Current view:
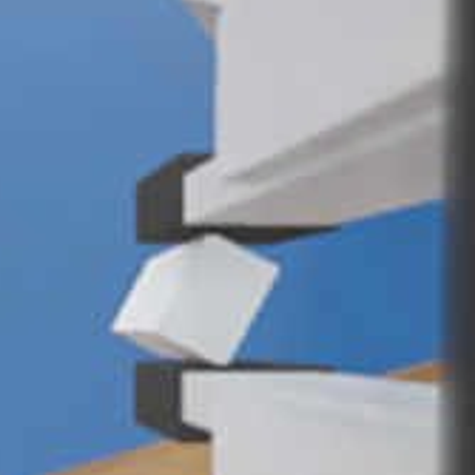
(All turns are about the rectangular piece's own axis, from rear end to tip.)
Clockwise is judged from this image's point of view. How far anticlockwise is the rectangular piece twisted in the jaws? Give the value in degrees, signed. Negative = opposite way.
-28

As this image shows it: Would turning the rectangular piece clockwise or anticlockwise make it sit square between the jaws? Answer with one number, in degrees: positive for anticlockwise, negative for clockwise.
28

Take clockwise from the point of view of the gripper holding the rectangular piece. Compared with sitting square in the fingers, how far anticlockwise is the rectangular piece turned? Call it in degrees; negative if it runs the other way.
-28

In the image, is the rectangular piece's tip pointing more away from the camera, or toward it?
Away
